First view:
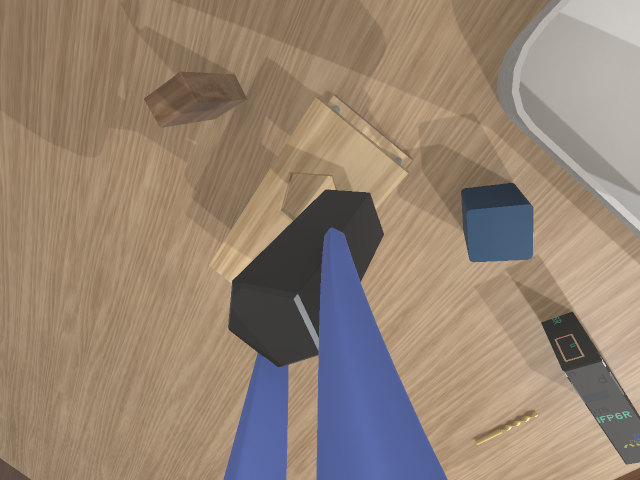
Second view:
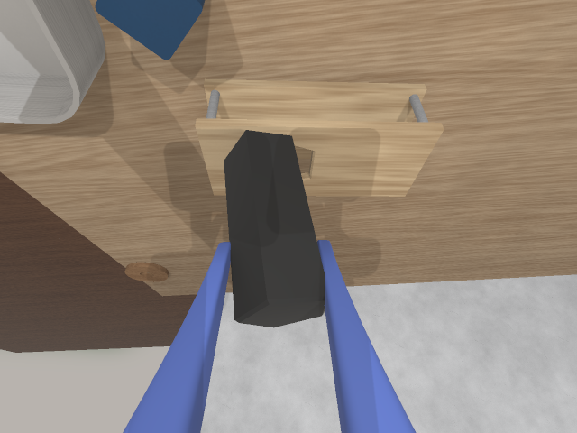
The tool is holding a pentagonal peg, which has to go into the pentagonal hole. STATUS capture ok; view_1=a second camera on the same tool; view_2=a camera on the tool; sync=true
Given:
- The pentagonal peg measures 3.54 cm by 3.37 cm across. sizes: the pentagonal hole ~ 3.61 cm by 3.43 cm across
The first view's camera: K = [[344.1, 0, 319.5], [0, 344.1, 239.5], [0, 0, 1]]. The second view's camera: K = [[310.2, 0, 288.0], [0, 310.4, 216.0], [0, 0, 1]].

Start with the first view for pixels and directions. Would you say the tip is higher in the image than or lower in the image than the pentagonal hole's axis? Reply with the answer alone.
lower
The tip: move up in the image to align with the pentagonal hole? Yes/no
yes
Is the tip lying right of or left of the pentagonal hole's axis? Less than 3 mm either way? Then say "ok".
right
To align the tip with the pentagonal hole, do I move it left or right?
left
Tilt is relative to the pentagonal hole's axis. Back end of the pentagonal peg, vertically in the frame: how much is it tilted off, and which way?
6°, down
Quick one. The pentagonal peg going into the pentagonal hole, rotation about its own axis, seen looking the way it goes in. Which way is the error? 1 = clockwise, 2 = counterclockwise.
2
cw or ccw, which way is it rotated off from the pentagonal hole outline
ccw
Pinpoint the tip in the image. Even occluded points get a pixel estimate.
(349, 218)
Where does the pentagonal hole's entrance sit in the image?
(310, 203)
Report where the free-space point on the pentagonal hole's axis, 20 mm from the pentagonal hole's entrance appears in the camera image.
(297, 216)
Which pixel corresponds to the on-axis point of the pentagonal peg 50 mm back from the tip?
(307, 275)
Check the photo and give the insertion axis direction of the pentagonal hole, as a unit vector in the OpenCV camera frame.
[0.29, -0.39, 0.87]
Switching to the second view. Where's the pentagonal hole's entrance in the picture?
(284, 165)
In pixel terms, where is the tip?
(261, 154)
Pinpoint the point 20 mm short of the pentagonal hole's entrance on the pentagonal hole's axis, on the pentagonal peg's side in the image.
(284, 193)
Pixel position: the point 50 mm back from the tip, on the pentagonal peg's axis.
(275, 243)
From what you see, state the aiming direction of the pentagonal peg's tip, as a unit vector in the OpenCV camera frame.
[-0.16, -0.84, 0.52]
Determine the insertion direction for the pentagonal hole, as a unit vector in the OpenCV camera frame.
[-0.02, -0.84, 0.55]
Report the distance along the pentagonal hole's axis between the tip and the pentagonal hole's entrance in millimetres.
11 mm
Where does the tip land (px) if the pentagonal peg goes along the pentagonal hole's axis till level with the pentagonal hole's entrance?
(262, 138)
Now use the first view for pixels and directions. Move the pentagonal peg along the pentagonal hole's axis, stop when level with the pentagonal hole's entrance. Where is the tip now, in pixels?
(353, 211)
